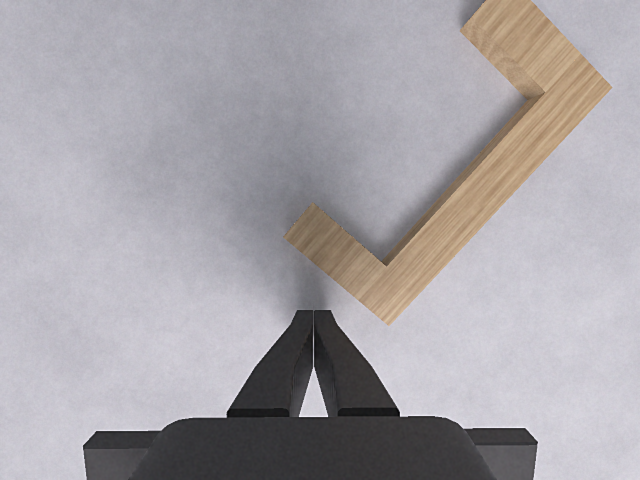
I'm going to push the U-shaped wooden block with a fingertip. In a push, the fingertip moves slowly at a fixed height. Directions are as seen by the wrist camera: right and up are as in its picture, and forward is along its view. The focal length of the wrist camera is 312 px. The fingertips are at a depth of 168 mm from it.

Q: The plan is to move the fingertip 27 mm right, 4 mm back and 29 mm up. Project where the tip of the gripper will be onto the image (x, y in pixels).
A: [364, 277]

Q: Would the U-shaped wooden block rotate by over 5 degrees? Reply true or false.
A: false
